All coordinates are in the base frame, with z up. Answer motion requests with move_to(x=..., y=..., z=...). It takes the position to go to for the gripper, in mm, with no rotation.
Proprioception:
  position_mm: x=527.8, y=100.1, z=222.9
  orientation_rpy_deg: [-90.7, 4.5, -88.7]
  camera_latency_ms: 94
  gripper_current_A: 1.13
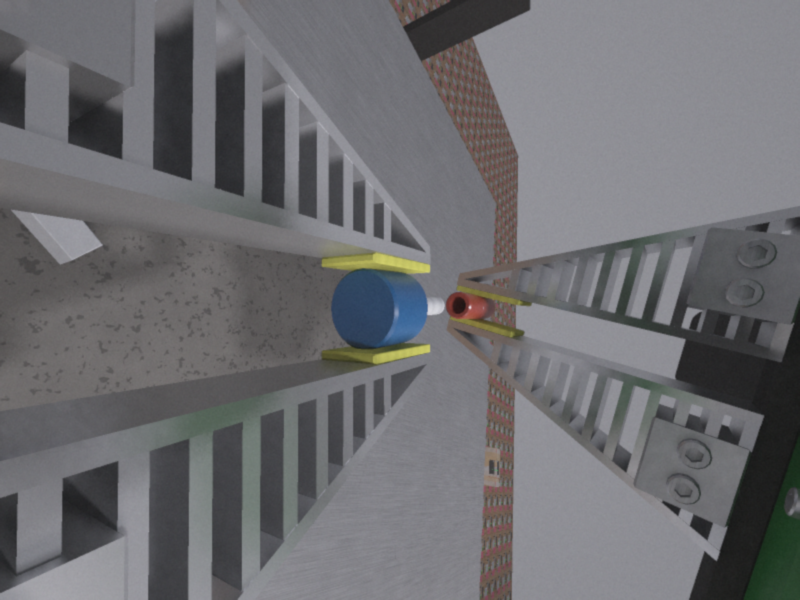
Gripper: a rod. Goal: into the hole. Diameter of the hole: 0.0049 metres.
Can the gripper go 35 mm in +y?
move_to(x=527.8, y=135.1, z=222.9)
